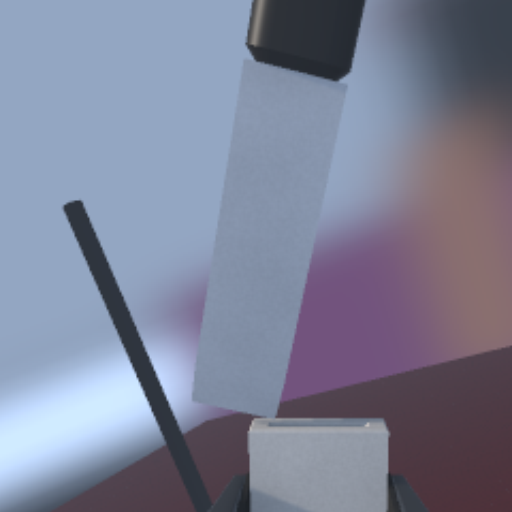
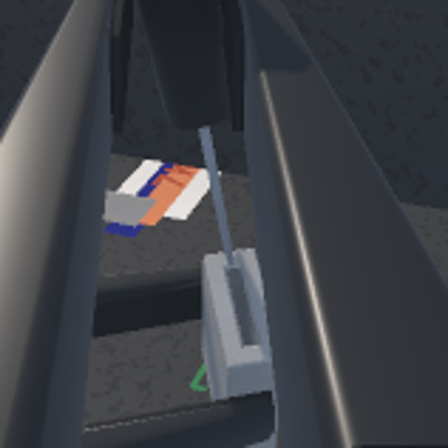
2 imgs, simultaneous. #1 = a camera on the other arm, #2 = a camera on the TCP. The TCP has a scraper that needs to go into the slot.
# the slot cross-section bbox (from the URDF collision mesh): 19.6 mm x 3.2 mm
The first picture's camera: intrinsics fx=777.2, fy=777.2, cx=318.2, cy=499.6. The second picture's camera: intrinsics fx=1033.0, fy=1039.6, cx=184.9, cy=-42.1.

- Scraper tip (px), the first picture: [233, 409]
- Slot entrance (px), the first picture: [318, 424]
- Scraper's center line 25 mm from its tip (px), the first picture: [255, 290]
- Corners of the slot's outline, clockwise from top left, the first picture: [272, 422], [365, 422], [365, 425], [271, 425]
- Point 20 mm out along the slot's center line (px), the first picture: [318, 326]
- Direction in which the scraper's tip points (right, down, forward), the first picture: [-0.22, 0.88, 0.43]
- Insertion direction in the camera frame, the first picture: [0.00, 0.95, 0.31]
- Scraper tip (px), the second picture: [223, 230]
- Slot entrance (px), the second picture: [241, 303]
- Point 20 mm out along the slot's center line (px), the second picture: [244, 247]
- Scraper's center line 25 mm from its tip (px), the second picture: [214, 182]
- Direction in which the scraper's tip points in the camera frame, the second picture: [0.11, 0.61, 0.78]
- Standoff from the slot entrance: 3 mm
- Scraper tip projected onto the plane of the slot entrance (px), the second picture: [223, 238]
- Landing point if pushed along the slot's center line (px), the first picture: [234, 424]
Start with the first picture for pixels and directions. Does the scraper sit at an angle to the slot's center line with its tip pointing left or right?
Left
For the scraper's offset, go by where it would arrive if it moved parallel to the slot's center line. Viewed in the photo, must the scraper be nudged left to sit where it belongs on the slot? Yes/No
No
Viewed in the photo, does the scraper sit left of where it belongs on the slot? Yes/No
Yes
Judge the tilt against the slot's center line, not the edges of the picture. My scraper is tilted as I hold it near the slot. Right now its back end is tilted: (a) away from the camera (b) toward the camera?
b
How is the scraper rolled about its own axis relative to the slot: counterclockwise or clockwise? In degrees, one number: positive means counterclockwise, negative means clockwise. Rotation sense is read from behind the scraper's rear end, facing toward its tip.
0
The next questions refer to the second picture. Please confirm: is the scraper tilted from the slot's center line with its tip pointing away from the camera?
Yes
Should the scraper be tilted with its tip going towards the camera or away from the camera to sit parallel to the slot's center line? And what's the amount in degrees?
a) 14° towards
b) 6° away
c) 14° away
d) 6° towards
a
